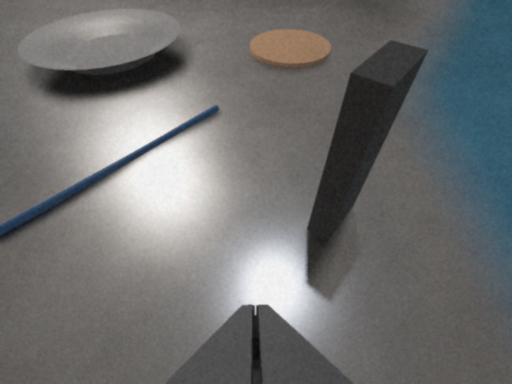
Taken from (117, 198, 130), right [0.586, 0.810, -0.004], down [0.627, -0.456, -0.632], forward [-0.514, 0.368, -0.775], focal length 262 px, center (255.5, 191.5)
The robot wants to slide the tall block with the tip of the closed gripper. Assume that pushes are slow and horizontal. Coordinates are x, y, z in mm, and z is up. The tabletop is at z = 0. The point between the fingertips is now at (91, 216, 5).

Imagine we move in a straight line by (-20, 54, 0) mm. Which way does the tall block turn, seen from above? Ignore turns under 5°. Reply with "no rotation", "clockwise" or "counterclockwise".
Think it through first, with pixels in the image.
The push goes from (255, 313) to (312, 222).
In the image, it goes mostly up.
The center of mass is at (352, 162). Projected to the push's height, it's at (332, 213).
The push's line passes left of the center of mass.
Pushing up, left of the center of mass, turns it clockwise.
Answer: clockwise
